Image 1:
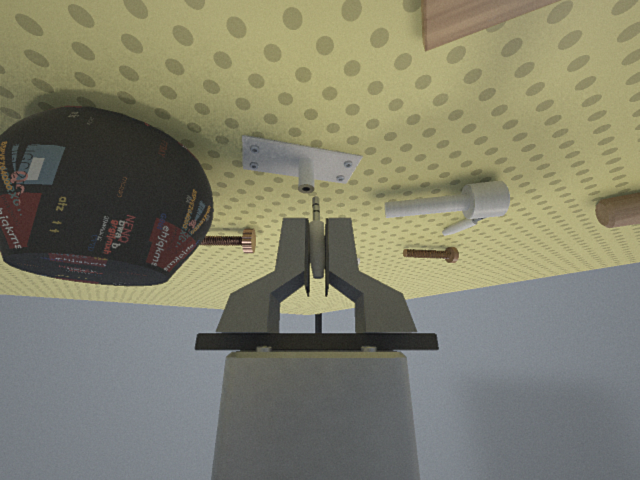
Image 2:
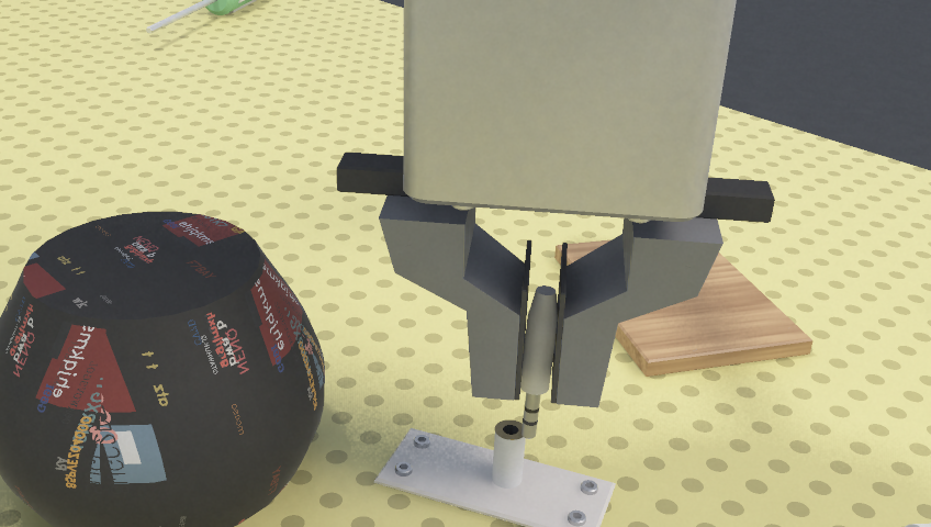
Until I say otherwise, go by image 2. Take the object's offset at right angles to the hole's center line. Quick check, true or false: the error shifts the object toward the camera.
True

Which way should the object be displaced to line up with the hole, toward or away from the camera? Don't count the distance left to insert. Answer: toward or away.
away

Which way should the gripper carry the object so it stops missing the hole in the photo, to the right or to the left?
It should carry it to the left.

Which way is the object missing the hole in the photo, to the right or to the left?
It's missing it to the right.

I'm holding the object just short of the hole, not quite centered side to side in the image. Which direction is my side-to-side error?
Rightward.
